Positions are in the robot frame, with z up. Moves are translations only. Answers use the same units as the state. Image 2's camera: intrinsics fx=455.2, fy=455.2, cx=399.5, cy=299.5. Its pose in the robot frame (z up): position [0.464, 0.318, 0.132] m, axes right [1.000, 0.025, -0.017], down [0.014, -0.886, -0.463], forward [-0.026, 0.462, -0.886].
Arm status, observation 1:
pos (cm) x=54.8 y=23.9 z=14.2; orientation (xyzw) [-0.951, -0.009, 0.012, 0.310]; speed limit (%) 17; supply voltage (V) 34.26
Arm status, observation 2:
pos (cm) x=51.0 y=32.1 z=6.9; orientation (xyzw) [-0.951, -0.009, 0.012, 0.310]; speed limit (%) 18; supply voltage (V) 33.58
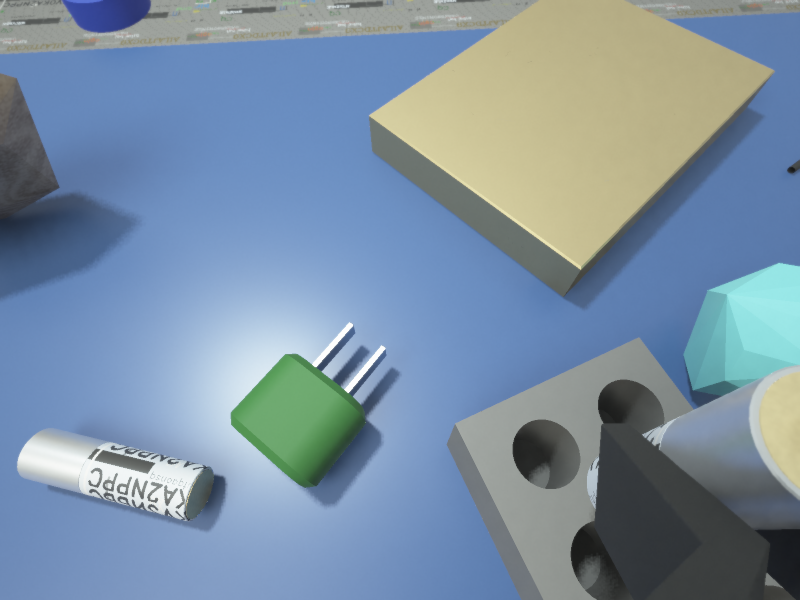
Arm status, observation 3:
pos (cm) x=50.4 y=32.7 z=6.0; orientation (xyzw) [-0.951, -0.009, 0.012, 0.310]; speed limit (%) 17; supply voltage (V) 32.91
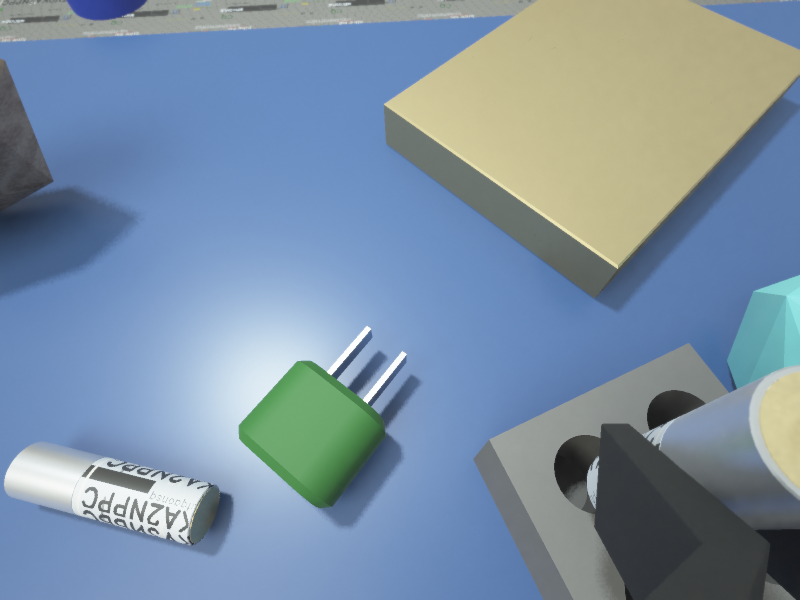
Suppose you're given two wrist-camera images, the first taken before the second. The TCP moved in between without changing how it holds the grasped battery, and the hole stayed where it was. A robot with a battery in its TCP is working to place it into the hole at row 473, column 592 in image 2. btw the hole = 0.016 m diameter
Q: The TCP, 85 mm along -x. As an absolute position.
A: x=41.9 y=32.7 z=6.0
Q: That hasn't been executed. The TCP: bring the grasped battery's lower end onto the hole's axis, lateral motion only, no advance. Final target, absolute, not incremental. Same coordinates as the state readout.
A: x=50.2 y=33.1 z=6.0
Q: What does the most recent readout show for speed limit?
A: 17%
